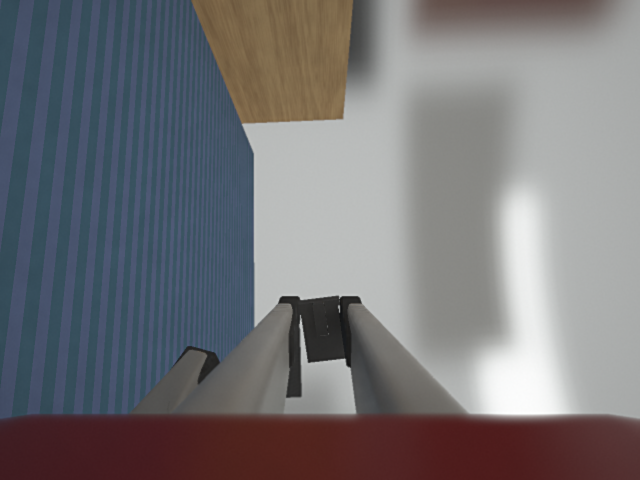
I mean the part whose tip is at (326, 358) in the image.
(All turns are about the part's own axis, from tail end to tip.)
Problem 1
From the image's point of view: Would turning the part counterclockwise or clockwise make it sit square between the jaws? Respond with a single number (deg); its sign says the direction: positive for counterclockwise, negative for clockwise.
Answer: +2
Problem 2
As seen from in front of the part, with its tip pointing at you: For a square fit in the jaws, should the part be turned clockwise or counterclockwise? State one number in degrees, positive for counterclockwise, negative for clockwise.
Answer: -2
